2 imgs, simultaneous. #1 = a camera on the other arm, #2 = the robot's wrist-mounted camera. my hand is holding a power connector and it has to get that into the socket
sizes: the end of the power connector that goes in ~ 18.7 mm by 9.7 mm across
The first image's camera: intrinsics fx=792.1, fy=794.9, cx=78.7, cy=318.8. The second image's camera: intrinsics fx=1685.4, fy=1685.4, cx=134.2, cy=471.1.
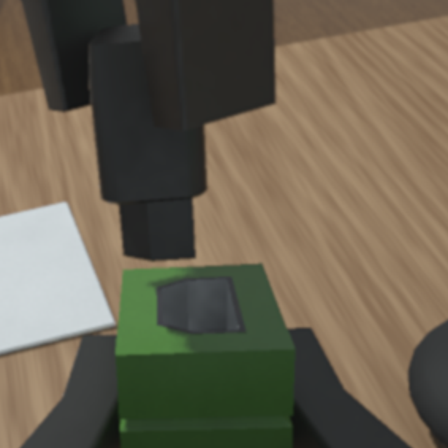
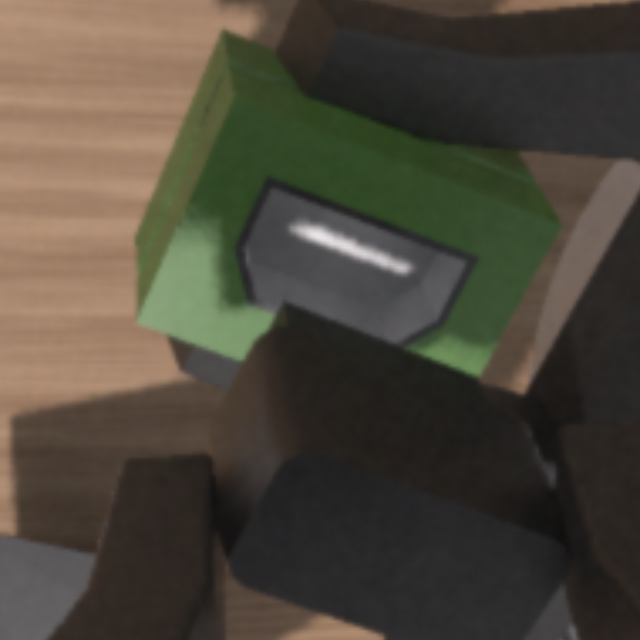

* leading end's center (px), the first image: (159, 238)
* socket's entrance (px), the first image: (197, 303)
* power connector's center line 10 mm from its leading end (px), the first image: (154, 168)
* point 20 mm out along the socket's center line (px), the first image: (194, 169)
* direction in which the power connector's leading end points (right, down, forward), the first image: [0.11, 0.90, 0.41]
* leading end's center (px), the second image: (356, 383)
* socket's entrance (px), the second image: (346, 274)
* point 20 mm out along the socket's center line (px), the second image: (373, 371)
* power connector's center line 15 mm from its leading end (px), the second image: (377, 474)
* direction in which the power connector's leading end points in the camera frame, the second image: [0.00, -0.53, 0.85]
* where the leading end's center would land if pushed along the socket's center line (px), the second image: (342, 329)
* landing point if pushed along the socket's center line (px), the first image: (162, 310)
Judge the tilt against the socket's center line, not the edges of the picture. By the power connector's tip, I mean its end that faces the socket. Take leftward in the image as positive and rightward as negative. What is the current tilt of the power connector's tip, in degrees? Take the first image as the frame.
-2°
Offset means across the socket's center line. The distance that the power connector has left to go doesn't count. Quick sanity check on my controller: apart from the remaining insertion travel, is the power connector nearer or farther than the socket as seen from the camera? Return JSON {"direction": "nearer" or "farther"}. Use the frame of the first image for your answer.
{"direction": "nearer"}
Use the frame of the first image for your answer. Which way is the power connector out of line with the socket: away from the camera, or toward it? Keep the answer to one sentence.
It is out of line toward the camera.
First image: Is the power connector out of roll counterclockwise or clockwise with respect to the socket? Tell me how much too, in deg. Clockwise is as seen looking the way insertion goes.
2° clockwise
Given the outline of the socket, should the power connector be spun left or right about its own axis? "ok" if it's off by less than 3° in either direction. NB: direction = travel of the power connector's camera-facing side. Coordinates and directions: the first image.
ok
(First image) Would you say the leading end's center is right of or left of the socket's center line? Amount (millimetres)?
5.1 mm left
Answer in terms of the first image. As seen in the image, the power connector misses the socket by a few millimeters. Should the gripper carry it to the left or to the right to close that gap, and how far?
To the right, 5.1 mm
